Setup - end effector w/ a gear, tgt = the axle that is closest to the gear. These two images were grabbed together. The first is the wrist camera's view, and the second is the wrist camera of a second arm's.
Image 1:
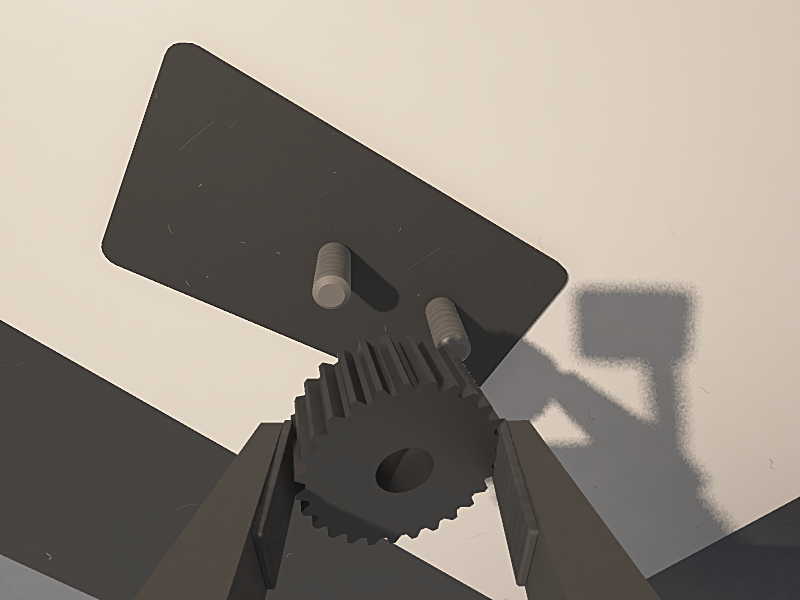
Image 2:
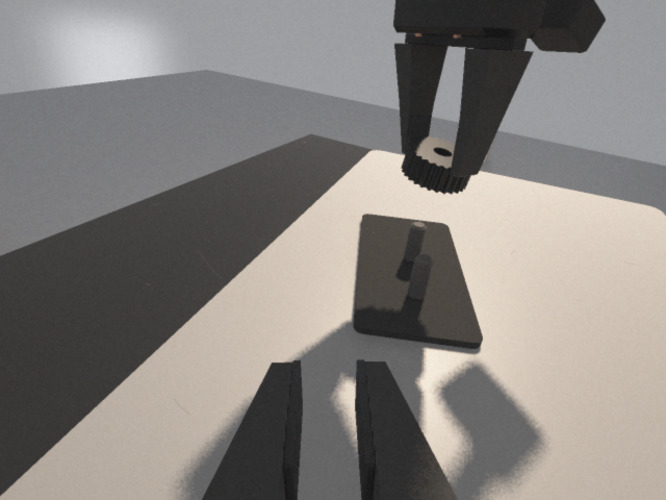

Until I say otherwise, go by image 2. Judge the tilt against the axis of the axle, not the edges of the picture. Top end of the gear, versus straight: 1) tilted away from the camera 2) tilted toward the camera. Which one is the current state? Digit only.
2
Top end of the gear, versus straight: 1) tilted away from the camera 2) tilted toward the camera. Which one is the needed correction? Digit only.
1
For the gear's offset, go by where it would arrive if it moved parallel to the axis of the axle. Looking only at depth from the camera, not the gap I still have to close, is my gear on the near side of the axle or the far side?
It's on the near side.
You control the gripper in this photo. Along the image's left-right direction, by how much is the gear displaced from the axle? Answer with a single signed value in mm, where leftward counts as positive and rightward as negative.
-2.5 mm
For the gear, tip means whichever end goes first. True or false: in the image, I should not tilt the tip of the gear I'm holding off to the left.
True
